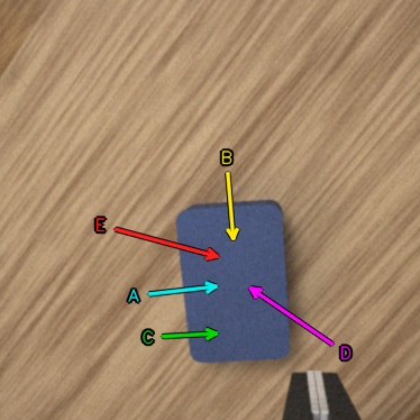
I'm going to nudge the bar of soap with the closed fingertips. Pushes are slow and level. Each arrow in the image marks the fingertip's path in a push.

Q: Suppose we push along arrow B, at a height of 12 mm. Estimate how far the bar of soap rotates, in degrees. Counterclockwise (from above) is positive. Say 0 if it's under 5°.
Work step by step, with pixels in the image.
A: The push goes from [227, 173] to [233, 238].
In the image, it goes mostly down.
The center of mass is at [236, 280].
The push's line passes through the center of mass.
Pushing down, through the center of mass, slides it with almost no turn.
Answer: 0
